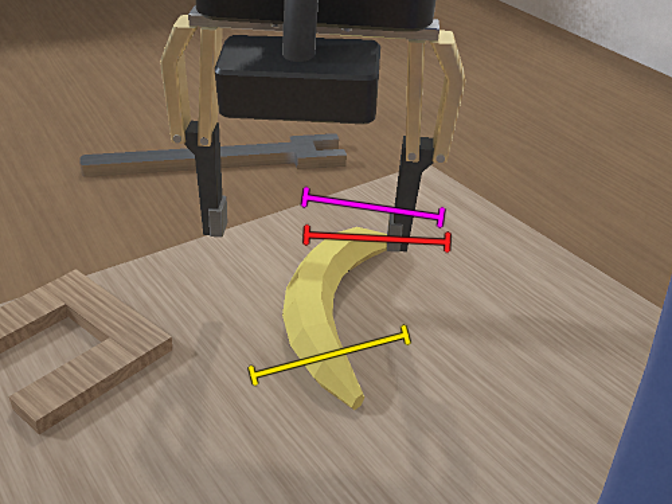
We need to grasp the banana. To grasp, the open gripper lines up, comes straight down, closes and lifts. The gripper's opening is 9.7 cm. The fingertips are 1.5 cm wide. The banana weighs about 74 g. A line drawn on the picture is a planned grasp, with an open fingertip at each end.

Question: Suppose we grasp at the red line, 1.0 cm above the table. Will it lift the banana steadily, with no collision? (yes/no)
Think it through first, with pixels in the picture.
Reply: Open fingertips: [306, 234] and [447, 242]
Way in: clear.
The fingers overlap it by 1.1 cm from their tips.
They meet a corner or a slope.
That's too steep for friction to hold.
Answer: no
